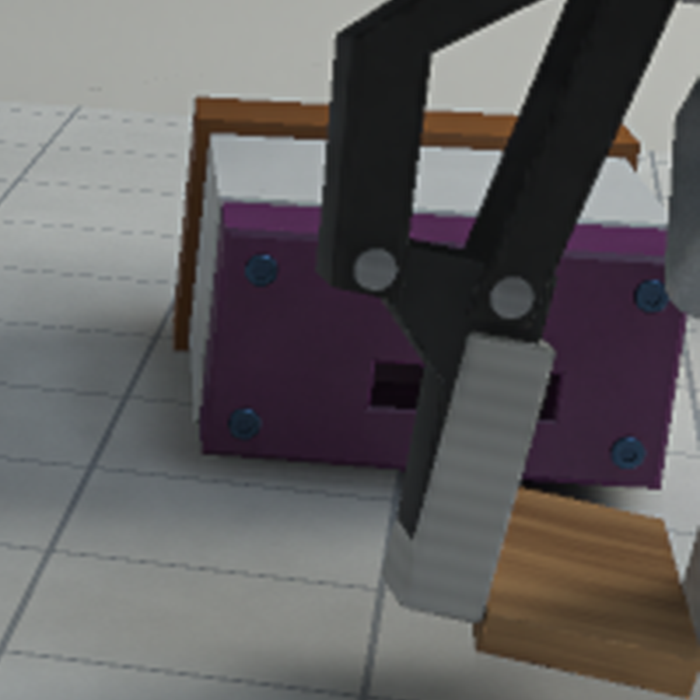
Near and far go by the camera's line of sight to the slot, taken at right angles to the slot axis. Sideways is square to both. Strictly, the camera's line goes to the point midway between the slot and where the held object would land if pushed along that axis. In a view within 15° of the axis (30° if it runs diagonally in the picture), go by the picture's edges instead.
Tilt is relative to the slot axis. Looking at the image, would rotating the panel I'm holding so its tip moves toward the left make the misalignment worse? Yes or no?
No

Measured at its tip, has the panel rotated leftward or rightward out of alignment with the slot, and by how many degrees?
Rightward, 4°

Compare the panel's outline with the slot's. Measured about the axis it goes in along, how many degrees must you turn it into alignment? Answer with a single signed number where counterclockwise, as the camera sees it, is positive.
+8 degrees

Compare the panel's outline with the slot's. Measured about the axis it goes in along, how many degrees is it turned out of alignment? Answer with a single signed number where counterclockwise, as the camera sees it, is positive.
-8 degrees

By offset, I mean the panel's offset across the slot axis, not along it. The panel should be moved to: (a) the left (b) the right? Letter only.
a

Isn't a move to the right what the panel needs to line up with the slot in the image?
No

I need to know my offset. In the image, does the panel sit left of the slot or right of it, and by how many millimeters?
Right of it, 5.1 mm

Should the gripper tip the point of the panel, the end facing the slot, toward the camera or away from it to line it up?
Away from it

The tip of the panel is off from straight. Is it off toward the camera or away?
toward
